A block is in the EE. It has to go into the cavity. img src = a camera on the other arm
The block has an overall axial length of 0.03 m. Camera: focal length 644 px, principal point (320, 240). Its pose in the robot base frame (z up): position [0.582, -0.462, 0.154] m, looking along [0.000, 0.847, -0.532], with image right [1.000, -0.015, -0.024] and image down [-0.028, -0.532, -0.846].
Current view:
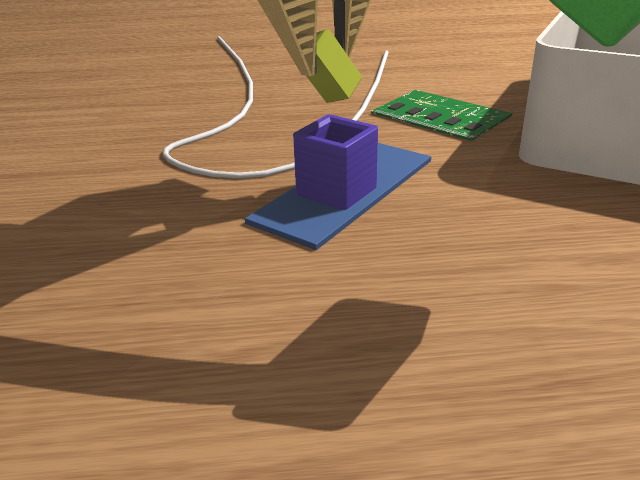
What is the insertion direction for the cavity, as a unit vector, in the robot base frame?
[0.00, 0.00, -1.00]

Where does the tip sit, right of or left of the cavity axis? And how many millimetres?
Right, 4.6 mm

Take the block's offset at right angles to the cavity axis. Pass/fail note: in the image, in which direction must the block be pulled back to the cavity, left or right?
Left

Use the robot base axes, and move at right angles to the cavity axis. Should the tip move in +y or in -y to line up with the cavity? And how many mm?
-y, 10.0 mm

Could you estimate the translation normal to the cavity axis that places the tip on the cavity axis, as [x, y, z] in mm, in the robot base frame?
[-5.0, -10.0, 0.0]

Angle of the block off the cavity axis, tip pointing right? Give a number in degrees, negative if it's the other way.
+33

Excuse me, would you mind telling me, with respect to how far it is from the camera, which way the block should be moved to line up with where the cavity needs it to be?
Nearer the camera

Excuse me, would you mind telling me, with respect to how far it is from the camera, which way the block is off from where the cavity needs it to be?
Too far from the camera

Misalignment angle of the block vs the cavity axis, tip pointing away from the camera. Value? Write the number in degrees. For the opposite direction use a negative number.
+10

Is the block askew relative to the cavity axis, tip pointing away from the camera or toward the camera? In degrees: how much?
Away, 10 deg

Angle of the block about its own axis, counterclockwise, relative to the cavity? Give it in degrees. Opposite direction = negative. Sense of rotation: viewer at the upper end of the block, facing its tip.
0

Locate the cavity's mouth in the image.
(335, 129)

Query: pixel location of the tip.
(345, 91)

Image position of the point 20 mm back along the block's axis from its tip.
(321, 58)

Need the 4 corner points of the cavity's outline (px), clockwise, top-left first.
(305, 132), (330, 118), (365, 127), (341, 141)

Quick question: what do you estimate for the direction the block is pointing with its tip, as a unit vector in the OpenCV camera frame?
[0.56, 0.62, 0.55]

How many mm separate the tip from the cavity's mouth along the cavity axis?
15.1 mm

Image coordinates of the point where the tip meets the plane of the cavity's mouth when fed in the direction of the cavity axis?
(345, 121)

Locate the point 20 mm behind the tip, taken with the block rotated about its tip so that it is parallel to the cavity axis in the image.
(345, 48)
